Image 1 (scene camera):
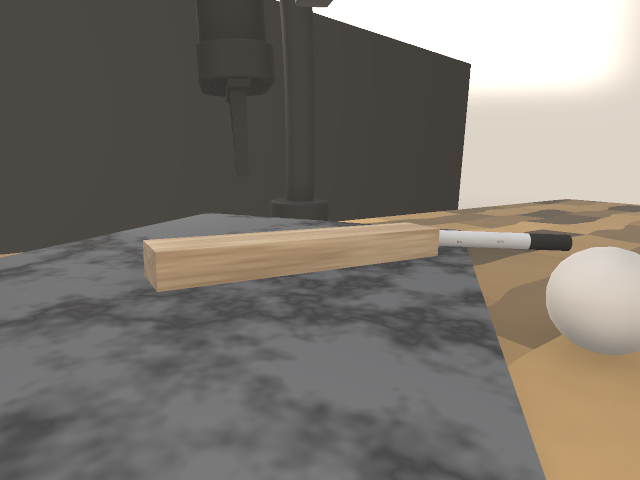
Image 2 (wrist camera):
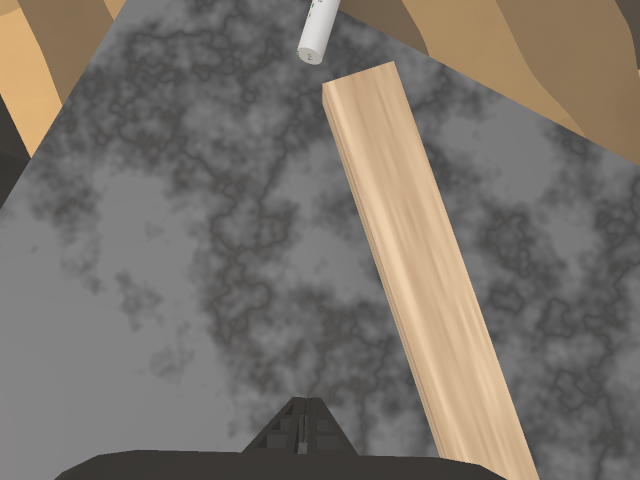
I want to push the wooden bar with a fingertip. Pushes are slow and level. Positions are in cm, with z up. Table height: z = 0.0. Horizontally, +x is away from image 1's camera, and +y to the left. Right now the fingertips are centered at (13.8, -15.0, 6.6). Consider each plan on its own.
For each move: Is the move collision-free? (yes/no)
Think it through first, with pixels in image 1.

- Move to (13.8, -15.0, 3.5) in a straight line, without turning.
Path of the gripper's tip: (242, 176) to (242, 211)
Height above the table: 6.6 cm to 3.5 cm
Nothing is in the way.
Answer: yes

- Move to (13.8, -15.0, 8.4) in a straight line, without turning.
Path of the gripper's tip: (242, 176) to (242, 154)
Height above the table: 6.6 cm to 8.4 cm
Nothing is in the way.
Answer: yes

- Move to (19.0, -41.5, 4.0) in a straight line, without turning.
Path of the gripper's tip: (242, 176) to (513, 207)
Height above the table: 6.6 cm to 4.0 cm
Nothing is in the way.
Answer: yes
